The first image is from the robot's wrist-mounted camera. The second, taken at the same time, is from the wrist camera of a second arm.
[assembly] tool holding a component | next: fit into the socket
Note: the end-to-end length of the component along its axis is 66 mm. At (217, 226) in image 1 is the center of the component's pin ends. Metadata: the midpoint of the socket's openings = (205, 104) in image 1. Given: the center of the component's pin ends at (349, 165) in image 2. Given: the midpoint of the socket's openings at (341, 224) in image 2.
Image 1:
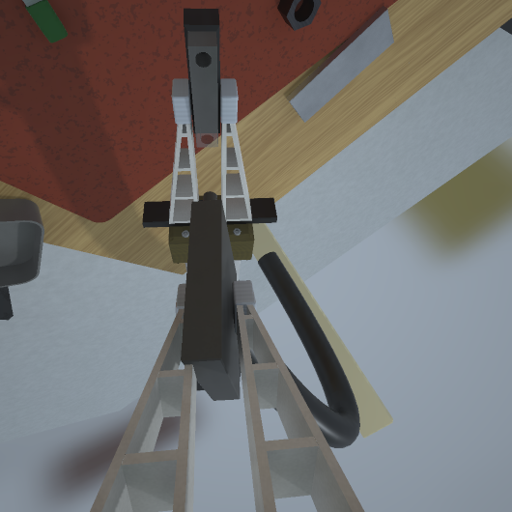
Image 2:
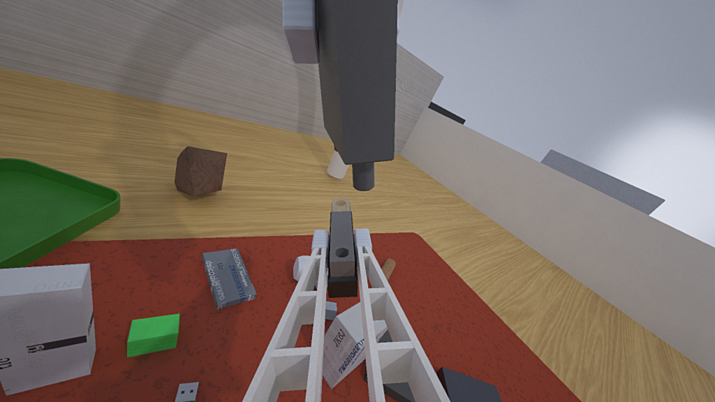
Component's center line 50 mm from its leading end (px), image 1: (216, 336)
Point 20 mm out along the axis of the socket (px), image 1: (206, 138)
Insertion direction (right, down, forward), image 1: [-0.08, -0.87, 0.48]
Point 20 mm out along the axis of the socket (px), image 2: (340, 191)
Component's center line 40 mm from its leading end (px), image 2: (341, 19)
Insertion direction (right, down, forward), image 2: [-0.02, 0.85, 0.52]
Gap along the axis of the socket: 46.1 mm
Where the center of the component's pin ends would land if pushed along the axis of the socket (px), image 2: (349, 263)
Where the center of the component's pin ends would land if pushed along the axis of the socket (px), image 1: (214, 149)
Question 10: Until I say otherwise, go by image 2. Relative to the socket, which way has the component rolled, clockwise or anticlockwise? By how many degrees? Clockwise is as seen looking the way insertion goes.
Anticlockwise, 7.5°
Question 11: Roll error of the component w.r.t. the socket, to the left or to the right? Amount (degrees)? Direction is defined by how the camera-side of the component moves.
Right, 7.5°
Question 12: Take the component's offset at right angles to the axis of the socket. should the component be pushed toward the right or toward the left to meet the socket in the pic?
toward the left
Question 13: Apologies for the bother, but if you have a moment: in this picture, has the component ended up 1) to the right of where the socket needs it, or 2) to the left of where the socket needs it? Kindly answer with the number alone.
1
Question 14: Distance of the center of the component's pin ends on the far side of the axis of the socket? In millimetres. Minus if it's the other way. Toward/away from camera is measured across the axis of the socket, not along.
-28.3
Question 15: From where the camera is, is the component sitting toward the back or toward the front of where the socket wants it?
front
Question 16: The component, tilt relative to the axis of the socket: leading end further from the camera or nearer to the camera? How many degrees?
Nearer, 6.7°
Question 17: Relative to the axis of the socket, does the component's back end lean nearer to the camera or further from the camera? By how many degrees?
Further, 6.7°
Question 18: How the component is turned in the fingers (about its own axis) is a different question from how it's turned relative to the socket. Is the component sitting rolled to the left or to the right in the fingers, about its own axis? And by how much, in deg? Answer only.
Right, 7.4°
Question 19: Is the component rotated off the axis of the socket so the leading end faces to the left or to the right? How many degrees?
Right, 2.9°
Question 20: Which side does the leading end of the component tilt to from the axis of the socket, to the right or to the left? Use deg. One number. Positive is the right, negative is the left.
2.9
